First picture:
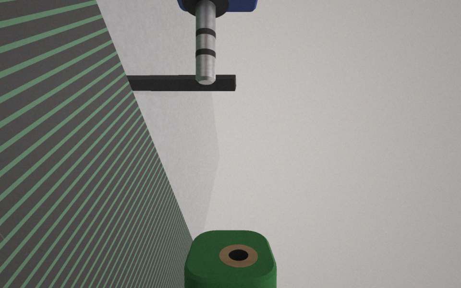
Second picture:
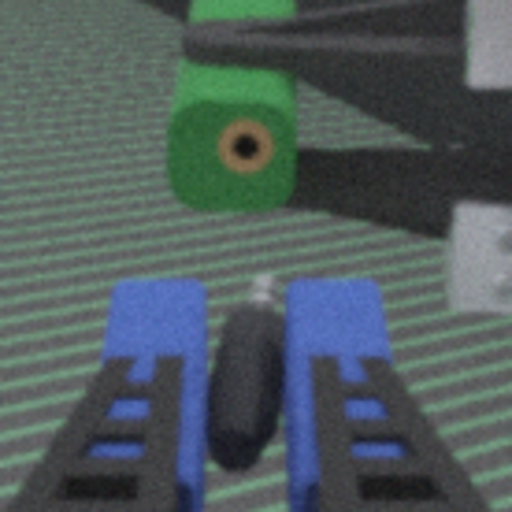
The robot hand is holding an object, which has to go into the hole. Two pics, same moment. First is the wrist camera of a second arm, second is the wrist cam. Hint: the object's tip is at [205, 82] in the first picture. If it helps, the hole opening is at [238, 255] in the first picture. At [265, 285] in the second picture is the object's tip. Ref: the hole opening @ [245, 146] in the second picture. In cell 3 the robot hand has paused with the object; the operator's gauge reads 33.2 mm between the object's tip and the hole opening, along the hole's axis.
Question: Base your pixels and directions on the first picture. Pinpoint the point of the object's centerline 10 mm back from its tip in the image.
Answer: [205, 26]

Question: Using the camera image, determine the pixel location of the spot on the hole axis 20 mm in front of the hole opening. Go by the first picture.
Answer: [238, 155]

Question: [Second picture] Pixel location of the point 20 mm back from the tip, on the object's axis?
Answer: [251, 360]

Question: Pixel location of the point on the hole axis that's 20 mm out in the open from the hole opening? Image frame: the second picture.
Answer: [241, 200]

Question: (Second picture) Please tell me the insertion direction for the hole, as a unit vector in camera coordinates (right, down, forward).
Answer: [0.03, -0.47, 0.88]

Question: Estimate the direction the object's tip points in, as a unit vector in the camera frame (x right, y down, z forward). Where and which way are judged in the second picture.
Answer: [0.10, -0.47, 0.88]

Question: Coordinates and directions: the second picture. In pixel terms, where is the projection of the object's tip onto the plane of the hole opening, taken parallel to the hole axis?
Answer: [269, 186]

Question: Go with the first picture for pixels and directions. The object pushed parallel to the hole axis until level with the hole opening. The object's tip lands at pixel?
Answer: [206, 265]

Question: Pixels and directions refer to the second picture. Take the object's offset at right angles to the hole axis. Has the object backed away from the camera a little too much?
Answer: Yes

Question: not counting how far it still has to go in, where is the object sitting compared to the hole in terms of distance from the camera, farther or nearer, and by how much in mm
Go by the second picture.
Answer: farther, 5.9 mm

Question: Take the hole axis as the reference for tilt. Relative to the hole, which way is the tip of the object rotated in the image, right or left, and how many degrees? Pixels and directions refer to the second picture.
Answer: Right, 3.8 degrees

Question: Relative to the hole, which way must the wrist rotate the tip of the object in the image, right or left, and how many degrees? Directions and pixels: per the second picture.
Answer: Left, 3.8 degrees
